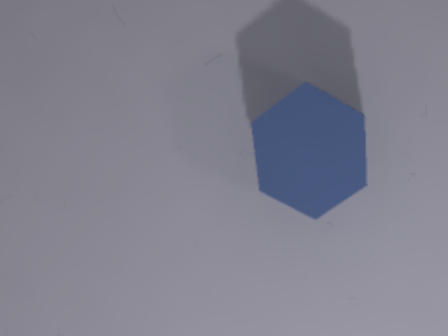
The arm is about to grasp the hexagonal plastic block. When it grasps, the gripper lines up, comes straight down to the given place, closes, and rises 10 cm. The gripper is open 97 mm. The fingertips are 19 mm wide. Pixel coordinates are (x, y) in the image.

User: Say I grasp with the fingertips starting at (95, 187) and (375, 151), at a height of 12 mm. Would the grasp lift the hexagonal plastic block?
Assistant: Yes.
